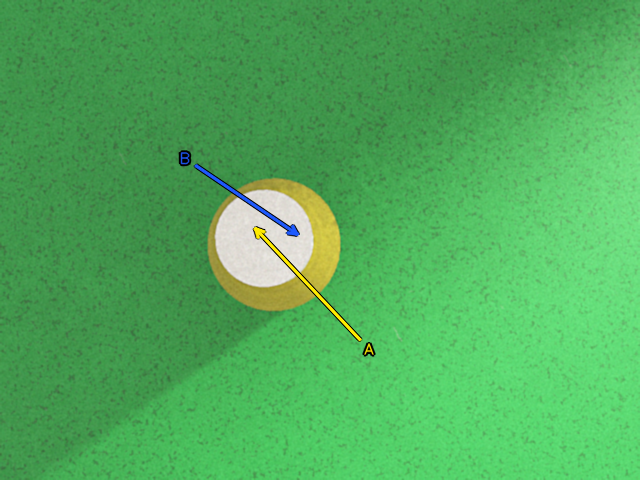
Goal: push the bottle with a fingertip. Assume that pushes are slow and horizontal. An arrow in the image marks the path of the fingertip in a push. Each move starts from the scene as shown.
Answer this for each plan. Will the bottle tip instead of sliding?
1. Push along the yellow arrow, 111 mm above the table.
Yes
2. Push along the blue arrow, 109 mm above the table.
Yes
